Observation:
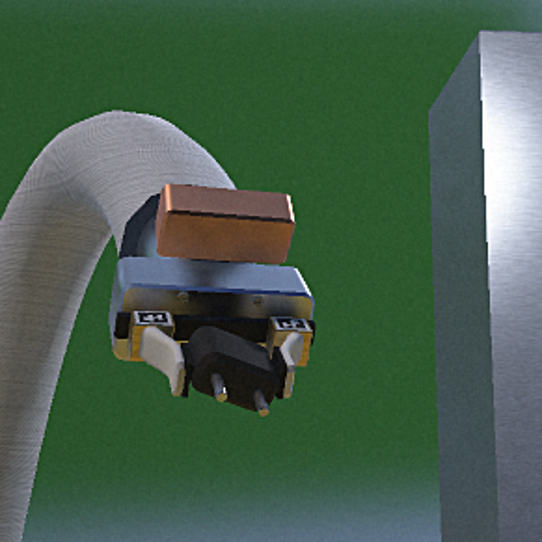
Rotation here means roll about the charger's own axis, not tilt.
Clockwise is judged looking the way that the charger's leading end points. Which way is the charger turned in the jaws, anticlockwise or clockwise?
Anticlockwise
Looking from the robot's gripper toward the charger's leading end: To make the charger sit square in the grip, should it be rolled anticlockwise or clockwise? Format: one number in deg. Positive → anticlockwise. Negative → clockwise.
-19.9
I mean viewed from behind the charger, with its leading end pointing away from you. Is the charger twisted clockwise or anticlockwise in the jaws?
Anticlockwise
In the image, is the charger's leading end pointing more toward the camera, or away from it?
Toward
